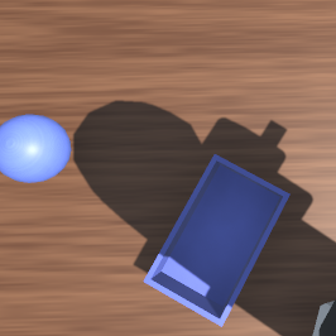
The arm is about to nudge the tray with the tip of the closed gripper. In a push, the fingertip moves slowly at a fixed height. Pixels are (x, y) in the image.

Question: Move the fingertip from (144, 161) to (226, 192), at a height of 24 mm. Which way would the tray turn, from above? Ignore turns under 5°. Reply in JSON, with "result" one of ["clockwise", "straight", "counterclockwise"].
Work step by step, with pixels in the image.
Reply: In the image, it goes mostly right.
The center of mass is at (220, 234).
The push's line passes above the center of mass.
Pushing right, above the center of mass, turns it clockwise.
Answer: {"result": "clockwise"}
